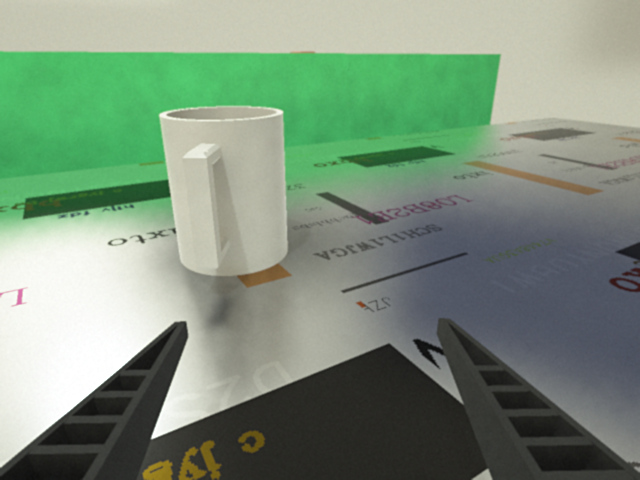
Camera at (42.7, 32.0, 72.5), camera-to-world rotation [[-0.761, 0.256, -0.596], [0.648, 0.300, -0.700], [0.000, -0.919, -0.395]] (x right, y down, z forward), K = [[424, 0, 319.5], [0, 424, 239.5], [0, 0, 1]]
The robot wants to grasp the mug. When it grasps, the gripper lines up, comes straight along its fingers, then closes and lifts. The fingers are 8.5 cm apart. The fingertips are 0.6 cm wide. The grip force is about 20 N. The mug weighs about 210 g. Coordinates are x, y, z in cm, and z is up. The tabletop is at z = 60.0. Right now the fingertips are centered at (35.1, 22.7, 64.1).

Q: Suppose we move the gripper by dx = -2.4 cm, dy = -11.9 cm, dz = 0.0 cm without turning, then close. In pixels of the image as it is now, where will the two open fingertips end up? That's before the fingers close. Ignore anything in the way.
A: (138, 219) and (287, 218)

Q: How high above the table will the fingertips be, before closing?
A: 4.1 cm

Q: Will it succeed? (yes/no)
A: yes

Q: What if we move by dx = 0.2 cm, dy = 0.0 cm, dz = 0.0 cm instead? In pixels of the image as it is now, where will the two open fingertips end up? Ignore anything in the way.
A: (182, 330) and (434, 327)

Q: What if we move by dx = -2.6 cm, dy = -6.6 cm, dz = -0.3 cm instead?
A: (180, 252) and (355, 251)
